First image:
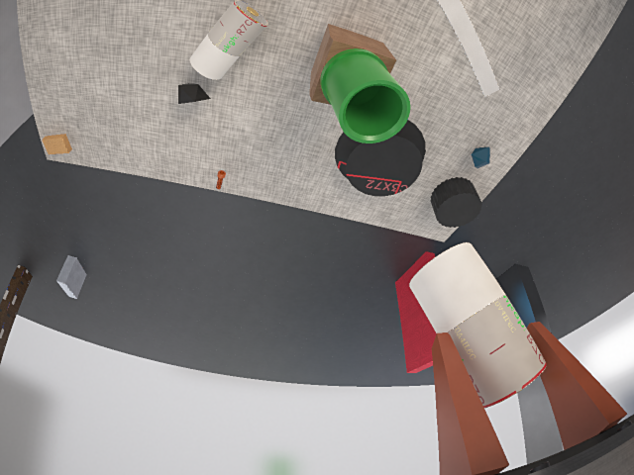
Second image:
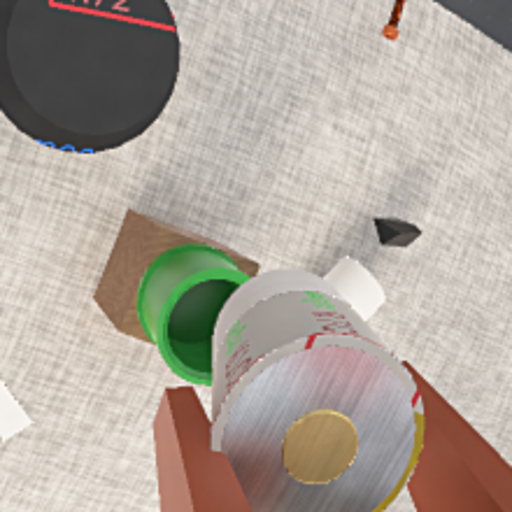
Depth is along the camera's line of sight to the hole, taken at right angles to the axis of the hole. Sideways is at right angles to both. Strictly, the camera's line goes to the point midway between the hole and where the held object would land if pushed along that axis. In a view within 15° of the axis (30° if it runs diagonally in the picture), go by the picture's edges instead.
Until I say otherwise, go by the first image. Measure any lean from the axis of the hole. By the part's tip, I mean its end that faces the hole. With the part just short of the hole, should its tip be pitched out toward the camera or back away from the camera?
Back away from the camera
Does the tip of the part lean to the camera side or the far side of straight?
It leans to the camera side, by 7°.
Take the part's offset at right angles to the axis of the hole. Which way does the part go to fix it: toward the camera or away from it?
Toward the camera, 20.5 mm.
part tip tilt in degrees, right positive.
-10
